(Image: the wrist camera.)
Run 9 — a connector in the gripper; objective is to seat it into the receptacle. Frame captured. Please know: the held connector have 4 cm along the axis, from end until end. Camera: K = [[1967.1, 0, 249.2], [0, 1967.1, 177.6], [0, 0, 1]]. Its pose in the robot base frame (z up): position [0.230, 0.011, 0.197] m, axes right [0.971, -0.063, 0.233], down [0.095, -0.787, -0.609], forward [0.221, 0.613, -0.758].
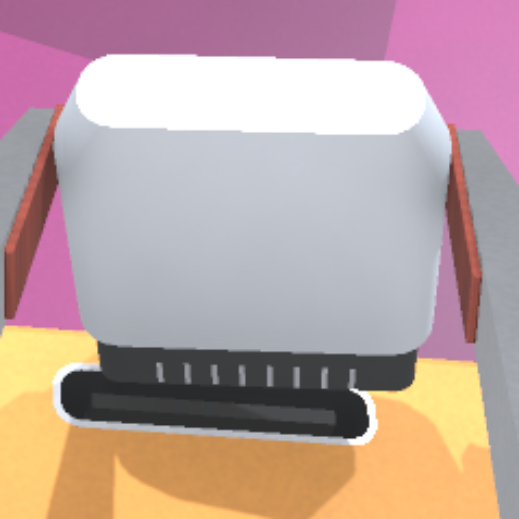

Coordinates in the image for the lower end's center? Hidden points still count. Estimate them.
[257, 364]
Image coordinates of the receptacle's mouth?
[217, 404]
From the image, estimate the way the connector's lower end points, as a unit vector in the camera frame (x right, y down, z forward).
[0.02, 0.60, 0.80]
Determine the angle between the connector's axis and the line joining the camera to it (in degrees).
31.2
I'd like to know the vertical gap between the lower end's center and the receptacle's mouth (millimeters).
4
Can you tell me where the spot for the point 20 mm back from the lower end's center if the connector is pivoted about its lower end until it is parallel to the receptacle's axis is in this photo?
[312, 239]
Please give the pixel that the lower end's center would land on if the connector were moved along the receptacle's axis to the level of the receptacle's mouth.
[248, 385]
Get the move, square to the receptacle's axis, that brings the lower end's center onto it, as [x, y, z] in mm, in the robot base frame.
[-3.2, -2.4, 0.0]
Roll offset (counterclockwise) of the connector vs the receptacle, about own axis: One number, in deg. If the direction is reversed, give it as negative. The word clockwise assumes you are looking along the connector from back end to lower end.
-6.3
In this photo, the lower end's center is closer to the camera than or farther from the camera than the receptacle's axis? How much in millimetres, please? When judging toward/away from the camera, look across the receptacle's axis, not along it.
3 mm farther
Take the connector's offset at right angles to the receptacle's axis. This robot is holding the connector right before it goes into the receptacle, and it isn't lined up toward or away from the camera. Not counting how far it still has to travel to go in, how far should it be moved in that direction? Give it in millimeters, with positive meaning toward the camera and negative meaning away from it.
+3 mm
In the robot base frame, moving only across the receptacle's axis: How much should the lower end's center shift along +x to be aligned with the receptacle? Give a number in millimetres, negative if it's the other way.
-3
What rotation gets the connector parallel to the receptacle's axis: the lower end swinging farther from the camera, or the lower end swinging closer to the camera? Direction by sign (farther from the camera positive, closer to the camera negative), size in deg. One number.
-6.9
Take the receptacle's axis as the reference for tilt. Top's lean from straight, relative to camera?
6.9° toward the camera.
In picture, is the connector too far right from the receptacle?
Yes
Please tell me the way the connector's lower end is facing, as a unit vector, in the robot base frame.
[0.25, 0.02, -0.97]
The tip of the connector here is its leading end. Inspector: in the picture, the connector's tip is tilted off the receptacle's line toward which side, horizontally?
Right
